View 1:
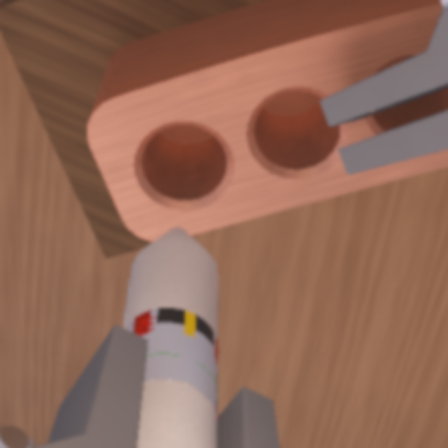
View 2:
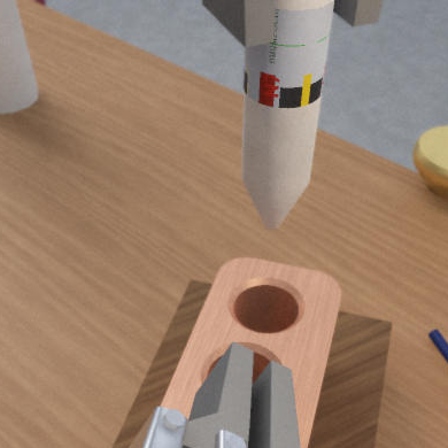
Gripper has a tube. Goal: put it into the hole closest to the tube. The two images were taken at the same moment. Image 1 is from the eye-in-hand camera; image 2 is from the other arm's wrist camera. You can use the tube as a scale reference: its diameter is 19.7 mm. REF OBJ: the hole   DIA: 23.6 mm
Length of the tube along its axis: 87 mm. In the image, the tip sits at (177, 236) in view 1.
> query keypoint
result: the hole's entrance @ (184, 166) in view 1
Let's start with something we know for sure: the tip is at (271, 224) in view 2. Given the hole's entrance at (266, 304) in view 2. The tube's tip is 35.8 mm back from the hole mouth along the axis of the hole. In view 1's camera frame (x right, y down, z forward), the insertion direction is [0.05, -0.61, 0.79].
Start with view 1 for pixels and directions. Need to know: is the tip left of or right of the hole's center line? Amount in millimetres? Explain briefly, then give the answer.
Tip at (177, 236), hole at (184, 166)
Gap along the axis ≈ 35.8 mm
Pushed straight in, it lands at (182, 169)
Its miss has a component of 1.0 px left
Scale that way ≈ 3.65 px/mm
Offset = 1.0 / 3.65 = 0.3 mm
So: 0.3 mm left
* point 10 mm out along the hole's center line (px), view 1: (182, 183)
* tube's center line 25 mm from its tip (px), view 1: (173, 294)
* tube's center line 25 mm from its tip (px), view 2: (277, 153)
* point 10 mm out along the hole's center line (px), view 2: (268, 284)
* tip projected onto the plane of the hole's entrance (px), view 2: (265, 303)
